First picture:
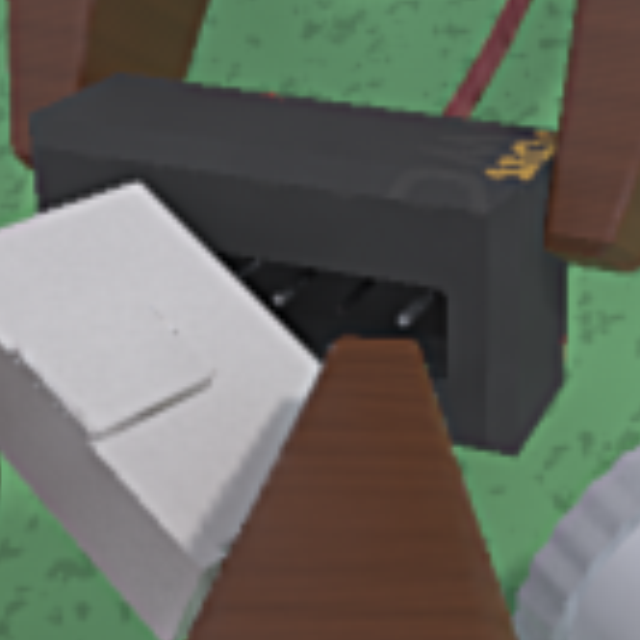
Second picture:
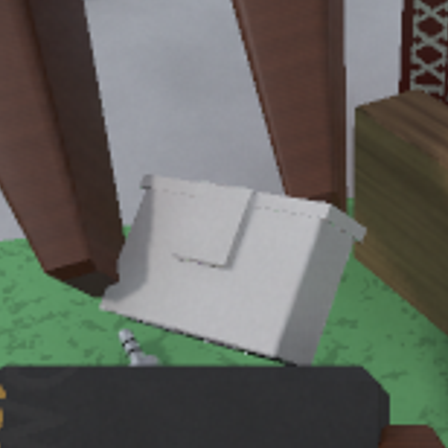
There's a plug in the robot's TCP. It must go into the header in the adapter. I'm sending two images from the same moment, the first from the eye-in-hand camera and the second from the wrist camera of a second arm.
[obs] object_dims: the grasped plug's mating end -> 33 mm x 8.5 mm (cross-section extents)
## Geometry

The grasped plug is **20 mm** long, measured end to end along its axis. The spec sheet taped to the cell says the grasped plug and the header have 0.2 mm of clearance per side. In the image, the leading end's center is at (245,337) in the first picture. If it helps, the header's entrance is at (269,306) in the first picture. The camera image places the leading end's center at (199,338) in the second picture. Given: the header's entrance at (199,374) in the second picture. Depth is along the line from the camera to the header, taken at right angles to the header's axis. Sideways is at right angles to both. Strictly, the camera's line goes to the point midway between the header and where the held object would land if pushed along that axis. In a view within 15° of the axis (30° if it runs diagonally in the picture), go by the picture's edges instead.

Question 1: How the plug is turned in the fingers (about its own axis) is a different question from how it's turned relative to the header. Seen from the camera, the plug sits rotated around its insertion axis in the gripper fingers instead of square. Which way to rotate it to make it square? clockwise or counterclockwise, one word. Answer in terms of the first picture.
counterclockwise
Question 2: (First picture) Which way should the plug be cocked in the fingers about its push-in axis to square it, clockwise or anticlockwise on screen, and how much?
anticlockwise, 27°
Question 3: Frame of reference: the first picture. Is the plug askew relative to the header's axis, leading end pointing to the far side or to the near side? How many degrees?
Near side, 12°
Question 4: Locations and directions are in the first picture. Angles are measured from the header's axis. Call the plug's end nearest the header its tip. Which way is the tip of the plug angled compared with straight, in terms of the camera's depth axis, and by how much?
Toward the camera, 12°
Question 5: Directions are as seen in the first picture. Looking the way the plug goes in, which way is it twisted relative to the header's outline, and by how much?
Clockwise, 27°
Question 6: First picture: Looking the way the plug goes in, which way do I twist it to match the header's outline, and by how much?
Counterclockwise, 27°
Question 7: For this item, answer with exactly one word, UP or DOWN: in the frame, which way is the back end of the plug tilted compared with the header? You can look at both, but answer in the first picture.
UP
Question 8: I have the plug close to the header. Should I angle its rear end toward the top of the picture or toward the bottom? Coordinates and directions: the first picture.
Bottom
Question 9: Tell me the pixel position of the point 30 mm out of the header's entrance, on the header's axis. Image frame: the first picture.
(53,490)
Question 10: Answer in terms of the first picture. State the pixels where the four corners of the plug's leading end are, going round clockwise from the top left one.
(137,177), (395,437), (360,505), (113,248)
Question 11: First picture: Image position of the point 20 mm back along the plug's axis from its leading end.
(41,436)
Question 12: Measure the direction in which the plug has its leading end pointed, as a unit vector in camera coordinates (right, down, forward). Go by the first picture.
[0.55, -0.21, 0.81]
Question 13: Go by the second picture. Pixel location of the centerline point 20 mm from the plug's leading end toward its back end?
(250,203)
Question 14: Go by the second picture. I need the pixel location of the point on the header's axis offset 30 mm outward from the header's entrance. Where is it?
(212,162)
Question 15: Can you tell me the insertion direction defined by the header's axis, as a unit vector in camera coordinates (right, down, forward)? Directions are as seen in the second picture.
[0.00, 0.97, -0.23]
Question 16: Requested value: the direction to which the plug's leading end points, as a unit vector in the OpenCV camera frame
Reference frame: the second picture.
[-0.29, 0.93, -0.22]
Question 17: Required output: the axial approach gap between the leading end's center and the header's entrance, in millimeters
5 mm
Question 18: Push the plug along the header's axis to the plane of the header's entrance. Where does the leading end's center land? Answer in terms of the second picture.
(197,374)
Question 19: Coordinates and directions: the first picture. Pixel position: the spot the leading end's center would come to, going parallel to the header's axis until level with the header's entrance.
(274,312)
